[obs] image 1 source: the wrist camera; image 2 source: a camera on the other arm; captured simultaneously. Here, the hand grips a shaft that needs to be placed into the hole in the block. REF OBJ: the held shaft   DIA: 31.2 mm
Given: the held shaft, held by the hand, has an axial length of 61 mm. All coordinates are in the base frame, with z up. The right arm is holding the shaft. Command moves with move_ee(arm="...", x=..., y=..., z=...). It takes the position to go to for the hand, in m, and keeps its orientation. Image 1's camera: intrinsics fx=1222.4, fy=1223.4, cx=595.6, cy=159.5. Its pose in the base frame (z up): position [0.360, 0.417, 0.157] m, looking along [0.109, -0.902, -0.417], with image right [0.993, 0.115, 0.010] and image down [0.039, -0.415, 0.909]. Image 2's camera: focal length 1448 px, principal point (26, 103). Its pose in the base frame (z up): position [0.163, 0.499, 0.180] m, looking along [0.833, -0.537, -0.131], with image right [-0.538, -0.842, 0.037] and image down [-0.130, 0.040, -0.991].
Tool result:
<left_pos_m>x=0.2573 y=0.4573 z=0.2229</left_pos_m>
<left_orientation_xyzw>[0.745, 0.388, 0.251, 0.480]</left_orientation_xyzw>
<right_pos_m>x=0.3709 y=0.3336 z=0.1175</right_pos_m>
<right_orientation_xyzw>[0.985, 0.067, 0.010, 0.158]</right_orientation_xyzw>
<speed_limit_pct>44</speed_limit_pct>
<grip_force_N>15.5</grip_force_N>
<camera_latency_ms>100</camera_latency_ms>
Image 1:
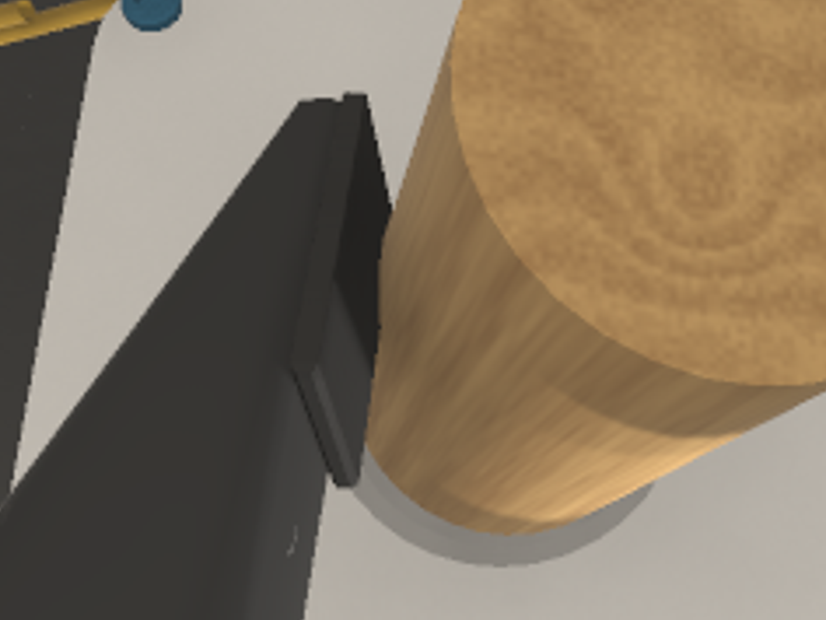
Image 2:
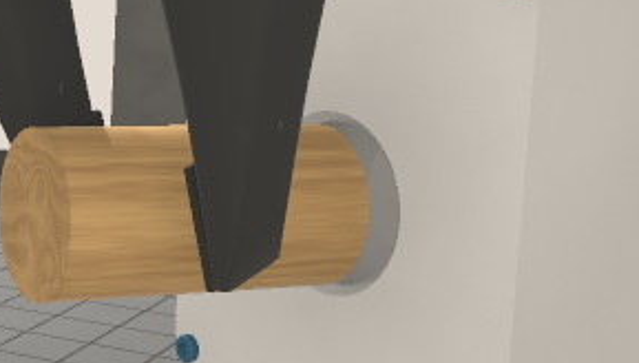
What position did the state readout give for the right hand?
x=0.3709 y=0.3336 z=0.1175
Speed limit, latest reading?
44%
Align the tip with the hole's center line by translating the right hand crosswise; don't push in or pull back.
move_ee(arm="right", x=0.3705, y=0.3336, z=0.1175)
